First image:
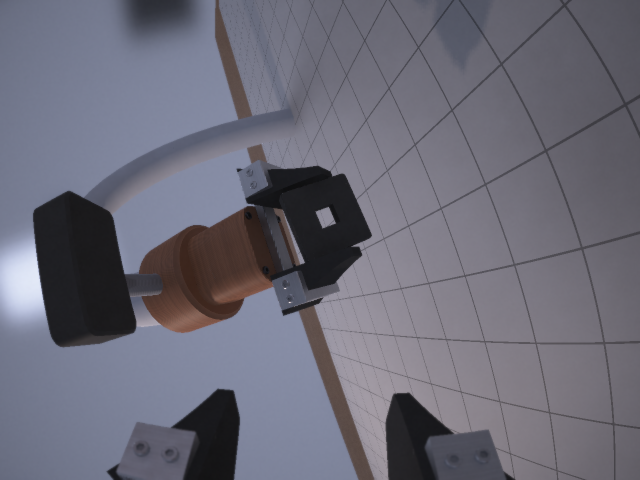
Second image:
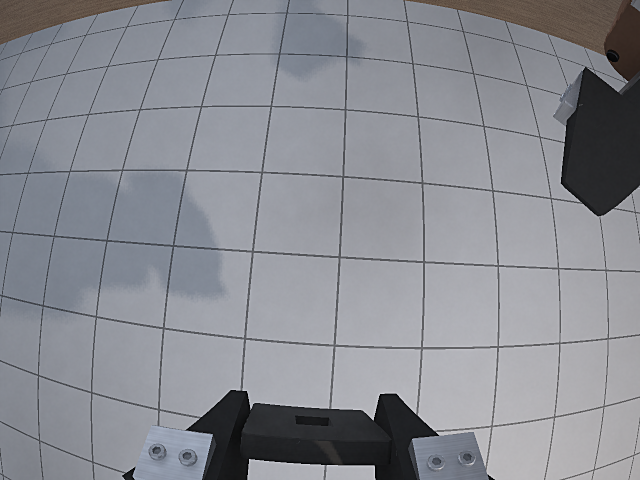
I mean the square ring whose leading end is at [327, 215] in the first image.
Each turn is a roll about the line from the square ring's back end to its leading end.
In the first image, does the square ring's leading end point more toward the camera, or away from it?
Toward
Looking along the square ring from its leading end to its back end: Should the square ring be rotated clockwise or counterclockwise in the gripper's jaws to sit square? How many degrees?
Clockwise, 4.9°
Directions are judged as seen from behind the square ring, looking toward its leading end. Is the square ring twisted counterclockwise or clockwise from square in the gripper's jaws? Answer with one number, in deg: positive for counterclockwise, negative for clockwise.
-4.9
